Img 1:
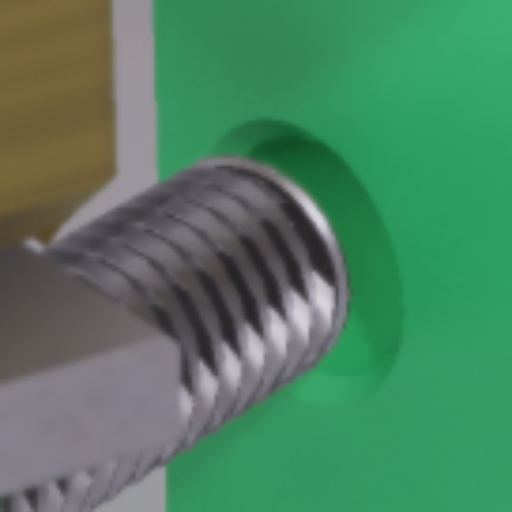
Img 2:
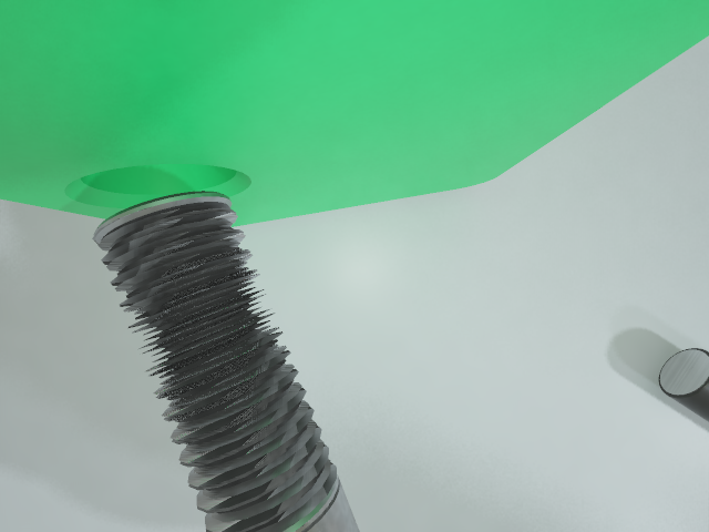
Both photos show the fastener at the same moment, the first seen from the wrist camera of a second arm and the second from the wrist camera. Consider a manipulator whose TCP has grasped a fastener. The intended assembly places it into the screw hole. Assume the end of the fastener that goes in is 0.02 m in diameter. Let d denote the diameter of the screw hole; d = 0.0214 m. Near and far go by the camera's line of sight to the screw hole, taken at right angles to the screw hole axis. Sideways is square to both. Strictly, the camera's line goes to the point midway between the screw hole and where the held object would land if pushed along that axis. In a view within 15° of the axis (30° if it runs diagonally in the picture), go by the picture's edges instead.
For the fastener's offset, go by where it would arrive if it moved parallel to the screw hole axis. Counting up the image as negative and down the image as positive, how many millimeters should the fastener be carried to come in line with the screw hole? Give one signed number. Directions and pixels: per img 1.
+1.3 mm

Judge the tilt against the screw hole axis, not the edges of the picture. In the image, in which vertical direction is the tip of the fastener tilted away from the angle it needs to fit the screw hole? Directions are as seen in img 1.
Up

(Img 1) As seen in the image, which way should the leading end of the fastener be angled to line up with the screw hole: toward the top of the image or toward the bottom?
bottom

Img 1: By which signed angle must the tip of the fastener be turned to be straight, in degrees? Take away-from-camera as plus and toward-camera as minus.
-10°

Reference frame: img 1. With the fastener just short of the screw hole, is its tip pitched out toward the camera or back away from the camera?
Back away from the camera

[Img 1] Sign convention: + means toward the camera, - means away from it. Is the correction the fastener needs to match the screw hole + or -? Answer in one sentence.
The correction is -.

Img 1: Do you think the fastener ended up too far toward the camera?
Yes

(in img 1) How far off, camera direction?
0.8 mm too close to the camera.
